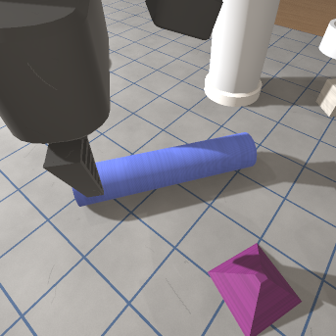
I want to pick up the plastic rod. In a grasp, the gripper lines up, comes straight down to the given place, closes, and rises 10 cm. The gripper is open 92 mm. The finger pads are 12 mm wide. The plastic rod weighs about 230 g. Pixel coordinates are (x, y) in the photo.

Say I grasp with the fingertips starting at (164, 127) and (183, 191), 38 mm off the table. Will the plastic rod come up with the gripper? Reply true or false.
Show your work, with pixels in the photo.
Way in: clear.
The fingers overlap it by 3 mm from their tips.
They meet a corner or a slope.
That's too steep for friction to hold.
Answer: false
